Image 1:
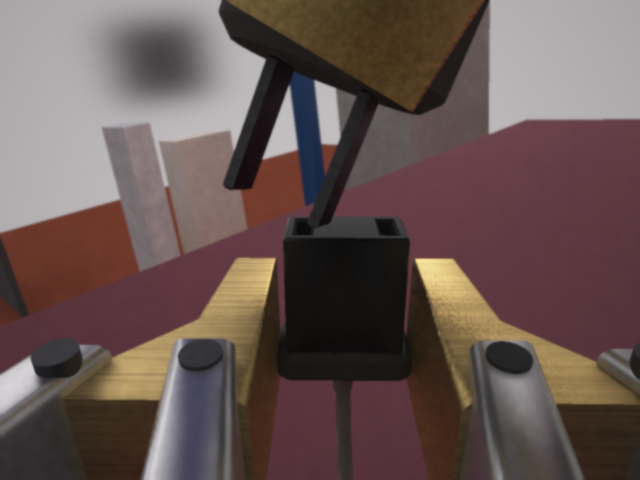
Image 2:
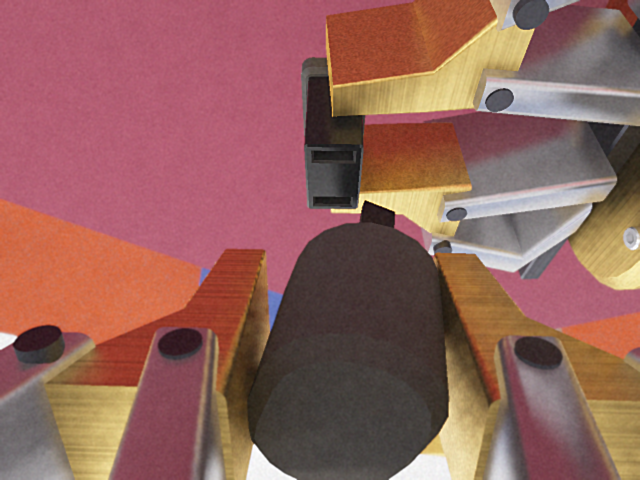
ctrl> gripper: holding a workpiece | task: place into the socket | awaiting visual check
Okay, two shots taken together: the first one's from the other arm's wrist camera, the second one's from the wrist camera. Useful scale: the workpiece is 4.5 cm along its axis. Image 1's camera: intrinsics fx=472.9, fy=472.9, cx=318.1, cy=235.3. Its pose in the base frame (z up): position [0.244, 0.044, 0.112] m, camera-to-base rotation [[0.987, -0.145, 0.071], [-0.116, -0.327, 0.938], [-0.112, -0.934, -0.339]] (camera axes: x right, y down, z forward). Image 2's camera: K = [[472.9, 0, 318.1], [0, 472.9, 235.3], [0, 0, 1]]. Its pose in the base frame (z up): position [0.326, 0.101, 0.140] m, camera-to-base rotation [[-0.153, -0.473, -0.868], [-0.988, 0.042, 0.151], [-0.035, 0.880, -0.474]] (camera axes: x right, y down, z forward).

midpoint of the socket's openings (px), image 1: (345, 226)
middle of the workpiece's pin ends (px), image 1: (276, 206)
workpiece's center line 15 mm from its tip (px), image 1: (316, 100)
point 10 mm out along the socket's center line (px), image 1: (346, 161)
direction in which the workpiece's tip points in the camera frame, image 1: [-0.36, 0.91, 0.21]
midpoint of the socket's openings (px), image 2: (333, 180)
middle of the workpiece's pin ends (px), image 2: (366, 232)
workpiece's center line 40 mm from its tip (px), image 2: (342, 399)
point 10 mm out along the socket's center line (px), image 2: (332, 223)
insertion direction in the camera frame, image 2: [0.03, -0.82, 0.57]
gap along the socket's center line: 5.2 mm
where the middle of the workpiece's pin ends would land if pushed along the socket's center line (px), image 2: (365, 212)
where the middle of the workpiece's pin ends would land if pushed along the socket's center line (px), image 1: (278, 242)

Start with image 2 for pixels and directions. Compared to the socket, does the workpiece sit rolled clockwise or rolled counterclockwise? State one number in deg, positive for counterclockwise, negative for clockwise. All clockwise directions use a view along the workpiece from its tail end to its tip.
-18

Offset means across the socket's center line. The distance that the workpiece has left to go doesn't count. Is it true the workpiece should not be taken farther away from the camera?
Yes

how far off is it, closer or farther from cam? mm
farther, 10.0 mm

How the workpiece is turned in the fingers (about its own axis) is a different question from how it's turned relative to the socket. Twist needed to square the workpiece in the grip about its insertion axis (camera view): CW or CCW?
CCW

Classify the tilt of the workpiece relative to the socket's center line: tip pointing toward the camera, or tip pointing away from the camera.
away

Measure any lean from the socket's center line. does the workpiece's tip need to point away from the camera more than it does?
no

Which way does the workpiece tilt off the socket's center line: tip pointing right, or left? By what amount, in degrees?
right, 6°
